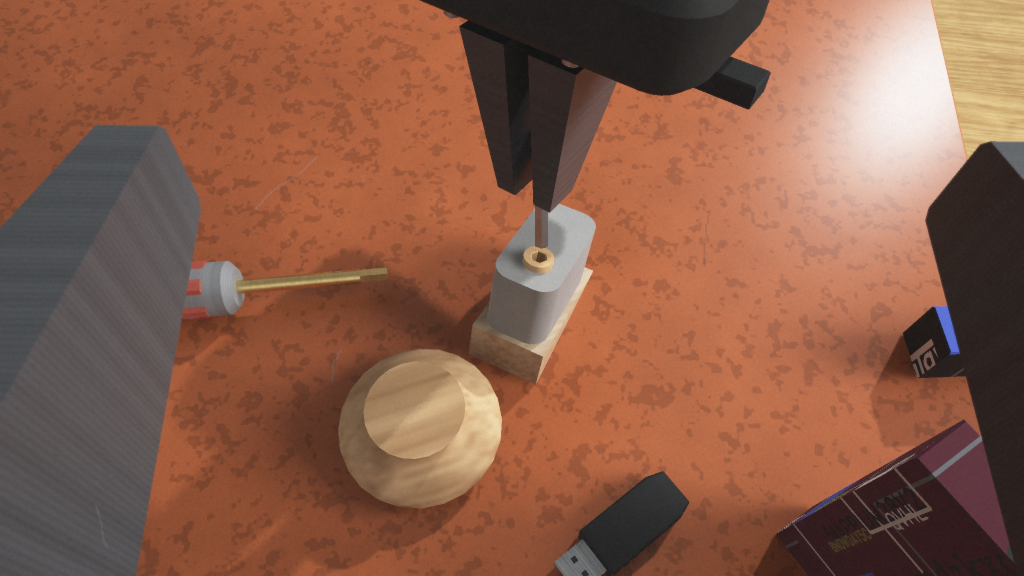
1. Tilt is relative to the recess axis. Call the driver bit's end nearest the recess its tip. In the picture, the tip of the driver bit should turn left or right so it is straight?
left
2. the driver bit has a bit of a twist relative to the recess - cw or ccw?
cw
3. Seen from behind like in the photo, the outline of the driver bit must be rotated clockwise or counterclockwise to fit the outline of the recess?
counterclockwise
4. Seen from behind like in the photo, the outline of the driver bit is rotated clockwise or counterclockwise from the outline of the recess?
clockwise
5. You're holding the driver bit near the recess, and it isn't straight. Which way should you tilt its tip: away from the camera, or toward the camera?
away
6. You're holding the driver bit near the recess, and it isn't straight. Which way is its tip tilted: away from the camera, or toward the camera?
toward
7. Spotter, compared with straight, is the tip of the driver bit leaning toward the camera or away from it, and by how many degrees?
Toward the camera, 12°
